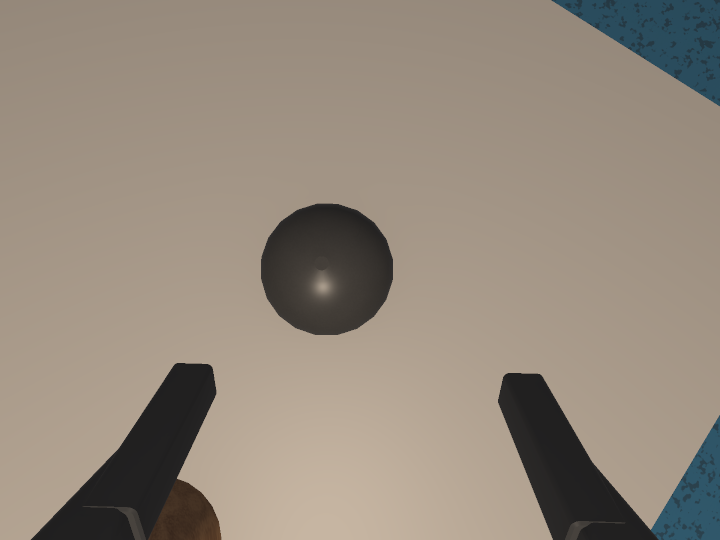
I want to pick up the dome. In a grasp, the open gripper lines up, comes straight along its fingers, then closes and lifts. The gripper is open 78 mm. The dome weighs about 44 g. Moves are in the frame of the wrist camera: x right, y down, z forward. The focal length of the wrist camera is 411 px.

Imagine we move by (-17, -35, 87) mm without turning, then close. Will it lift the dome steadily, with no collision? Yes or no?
Yes
